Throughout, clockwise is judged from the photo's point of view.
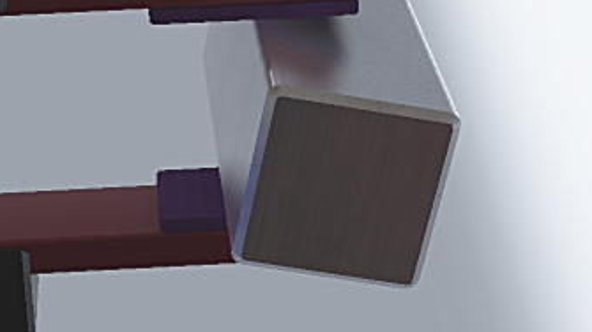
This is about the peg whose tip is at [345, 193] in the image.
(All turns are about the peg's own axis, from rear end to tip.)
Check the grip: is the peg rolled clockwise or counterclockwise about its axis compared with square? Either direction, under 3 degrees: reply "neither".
clockwise
